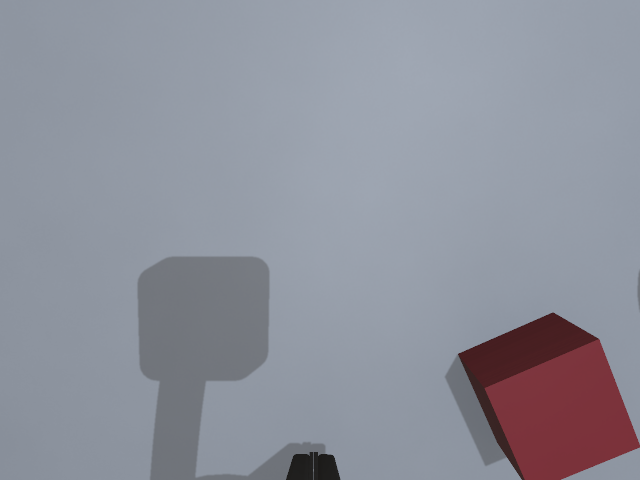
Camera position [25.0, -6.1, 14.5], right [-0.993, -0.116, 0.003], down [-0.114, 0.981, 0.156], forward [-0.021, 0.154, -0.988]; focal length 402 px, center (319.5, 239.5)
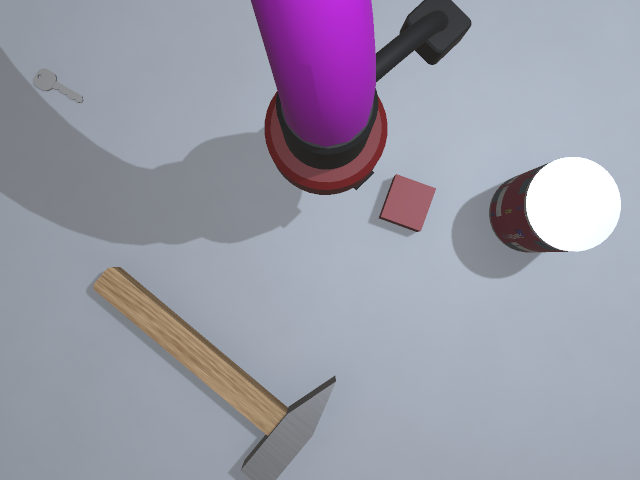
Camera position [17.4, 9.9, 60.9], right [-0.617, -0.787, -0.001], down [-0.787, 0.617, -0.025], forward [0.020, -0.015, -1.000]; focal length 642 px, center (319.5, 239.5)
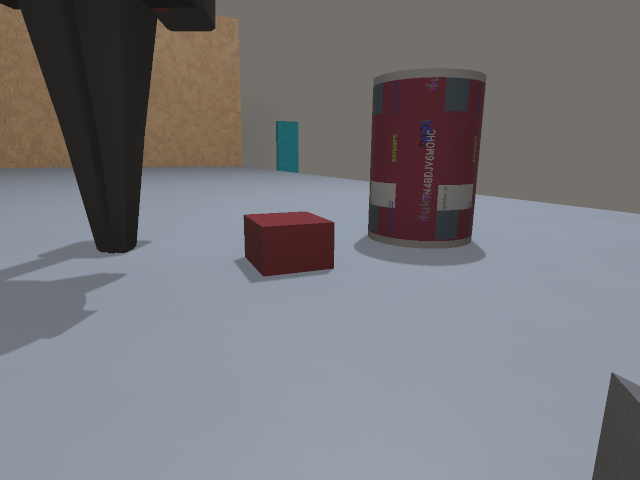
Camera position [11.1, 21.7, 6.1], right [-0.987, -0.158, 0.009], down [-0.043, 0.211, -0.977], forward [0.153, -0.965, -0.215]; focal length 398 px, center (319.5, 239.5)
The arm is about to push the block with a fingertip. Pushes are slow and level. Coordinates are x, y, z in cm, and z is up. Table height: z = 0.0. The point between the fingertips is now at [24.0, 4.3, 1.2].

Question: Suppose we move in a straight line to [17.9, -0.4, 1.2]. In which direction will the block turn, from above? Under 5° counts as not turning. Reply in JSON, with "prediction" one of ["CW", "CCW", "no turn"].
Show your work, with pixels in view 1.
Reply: The push goes from [313, 465] to [501, 364].
In view 1, it goes mostly right.
The center of mass is at [542, 397].
The push's line passes above the center of mass.
Pushing right, above the center of mass, turns it clockwise.
Answer: {"prediction": "CW"}
